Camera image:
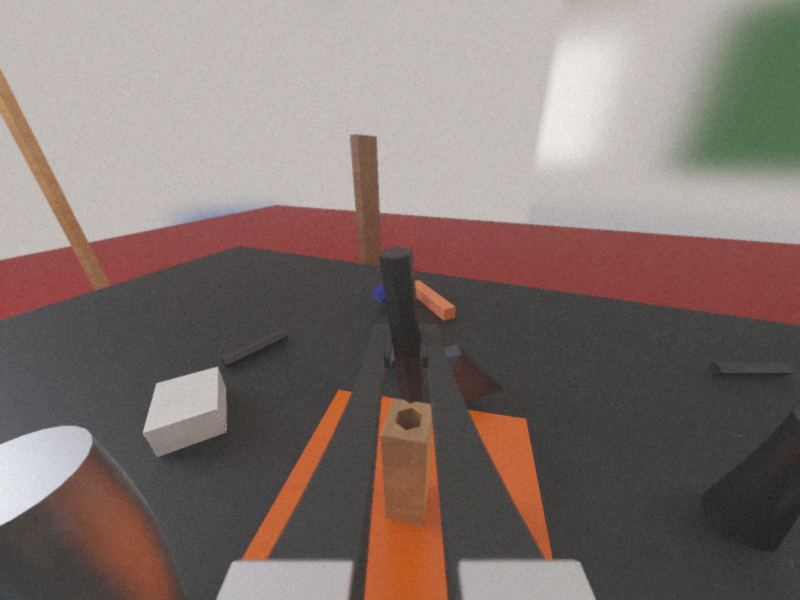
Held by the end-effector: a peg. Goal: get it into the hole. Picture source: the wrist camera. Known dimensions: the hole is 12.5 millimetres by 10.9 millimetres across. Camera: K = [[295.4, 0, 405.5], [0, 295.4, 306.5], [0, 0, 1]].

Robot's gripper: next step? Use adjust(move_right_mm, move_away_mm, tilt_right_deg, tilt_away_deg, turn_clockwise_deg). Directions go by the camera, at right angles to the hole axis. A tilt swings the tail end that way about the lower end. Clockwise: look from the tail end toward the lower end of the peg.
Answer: adjust(-1.5, -2.0, 5, 3, 0)
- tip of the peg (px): (412, 393)
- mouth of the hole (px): (408, 418)
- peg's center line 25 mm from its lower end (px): (407, 346)
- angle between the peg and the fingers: 87 degrees
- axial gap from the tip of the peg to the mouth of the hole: 12.7 mm
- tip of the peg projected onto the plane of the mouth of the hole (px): (412, 414)
